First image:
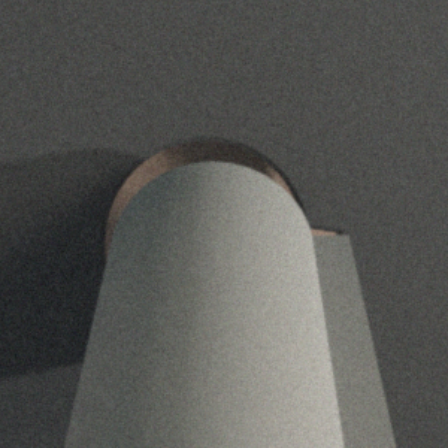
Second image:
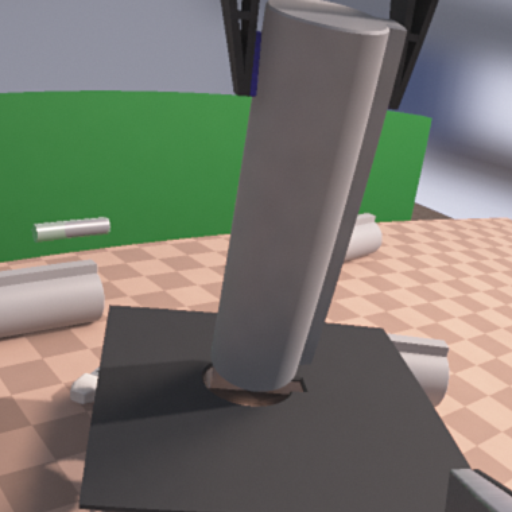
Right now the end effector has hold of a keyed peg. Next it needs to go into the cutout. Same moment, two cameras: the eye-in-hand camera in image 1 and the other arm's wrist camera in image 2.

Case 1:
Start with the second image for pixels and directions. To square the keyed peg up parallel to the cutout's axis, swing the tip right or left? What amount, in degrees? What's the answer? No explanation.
Right, 2°
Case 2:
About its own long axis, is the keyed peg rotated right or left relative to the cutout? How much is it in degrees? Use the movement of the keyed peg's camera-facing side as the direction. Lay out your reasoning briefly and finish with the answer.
Across its tip, its midline runs from (206, 362) to (299, 358)
Matched to the cutout, that would run from (205, 357) to (300, 363)
So it's rolled about 9° right
So: Right, 9°
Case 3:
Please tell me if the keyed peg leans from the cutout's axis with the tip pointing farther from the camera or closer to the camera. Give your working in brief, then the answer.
If it were straight, the keyed peg would be seen about 62° from end-on
It's seen about 46° from end-on
Its tail end leans 62 - 46 = 16° closer to the camera, so its tip points farther from the camera
So: Farther
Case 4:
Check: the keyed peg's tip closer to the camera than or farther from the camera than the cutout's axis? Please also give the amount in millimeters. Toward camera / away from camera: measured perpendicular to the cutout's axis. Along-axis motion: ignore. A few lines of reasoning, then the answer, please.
Tip at (253, 360), cutout at (247, 380)
Gap along the axis ≈ 10.1 mm
Pushed straight in, it lands at (250, 381)
Its miss has a component of 0.2 px closer to the camera
Scale that way ≈ 1.19 px/mm
Offset = 0.2 / 1.19 = 0.2 mm
So: Closer, 0.2 mm
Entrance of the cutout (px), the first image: (204, 243)
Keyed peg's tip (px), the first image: (212, 256)
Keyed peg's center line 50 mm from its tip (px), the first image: (206, 426)
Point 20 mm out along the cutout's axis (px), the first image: (209, 264)
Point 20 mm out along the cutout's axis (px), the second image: (254, 338)
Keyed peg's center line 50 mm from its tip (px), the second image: (276, 262)
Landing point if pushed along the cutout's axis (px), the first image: (210, 246)
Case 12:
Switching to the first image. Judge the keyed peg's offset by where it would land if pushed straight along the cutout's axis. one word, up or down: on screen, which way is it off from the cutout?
down
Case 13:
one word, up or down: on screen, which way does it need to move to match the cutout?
up
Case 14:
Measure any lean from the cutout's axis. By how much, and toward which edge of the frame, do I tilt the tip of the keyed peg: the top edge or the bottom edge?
15° toward the bottom edge
